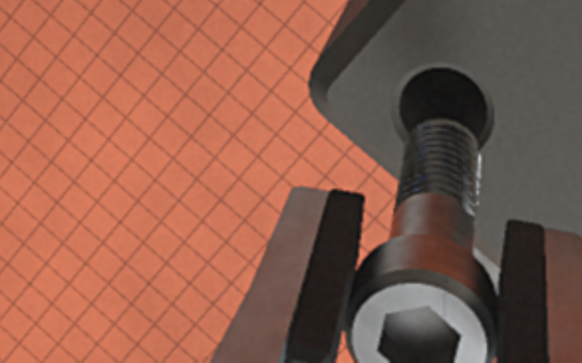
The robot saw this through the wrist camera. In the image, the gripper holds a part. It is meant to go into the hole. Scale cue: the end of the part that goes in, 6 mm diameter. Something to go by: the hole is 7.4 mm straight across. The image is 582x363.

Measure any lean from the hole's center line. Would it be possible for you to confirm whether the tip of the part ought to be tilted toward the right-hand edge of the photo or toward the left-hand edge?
It ought to be tilted toward the right-hand edge.
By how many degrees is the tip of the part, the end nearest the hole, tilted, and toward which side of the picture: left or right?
3° to the left
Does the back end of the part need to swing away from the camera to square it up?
No
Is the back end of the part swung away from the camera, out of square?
Yes
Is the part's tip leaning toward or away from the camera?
It's leaning toward the camera.
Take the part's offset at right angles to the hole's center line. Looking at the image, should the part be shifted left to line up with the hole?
Yes
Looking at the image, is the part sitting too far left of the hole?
No
